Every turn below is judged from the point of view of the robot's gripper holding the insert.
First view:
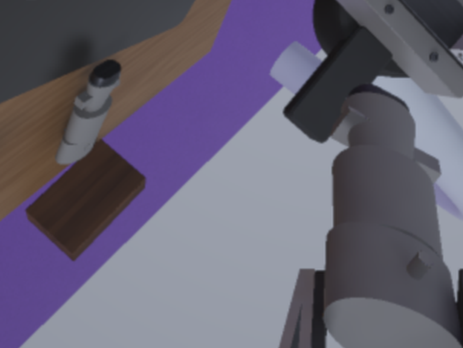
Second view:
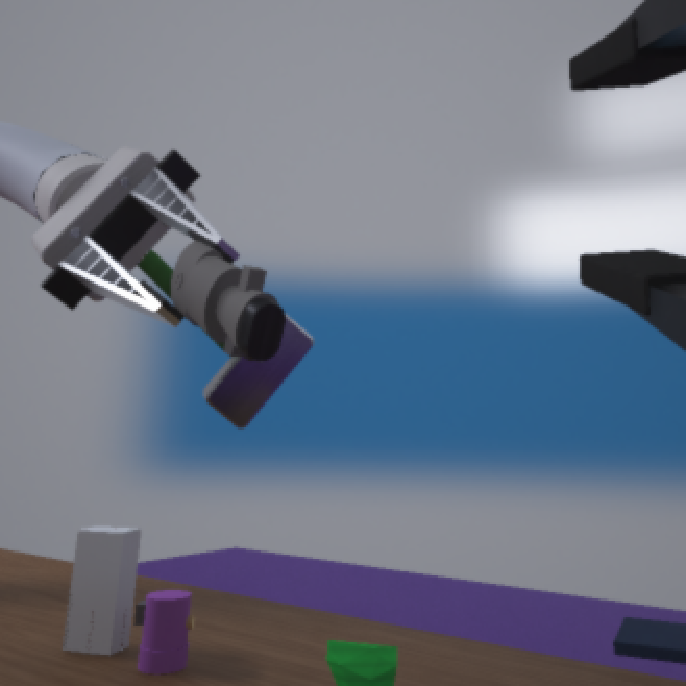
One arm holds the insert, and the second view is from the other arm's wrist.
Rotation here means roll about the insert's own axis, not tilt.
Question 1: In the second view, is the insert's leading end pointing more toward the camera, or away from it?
toward
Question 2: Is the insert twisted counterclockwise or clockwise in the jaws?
clockwise
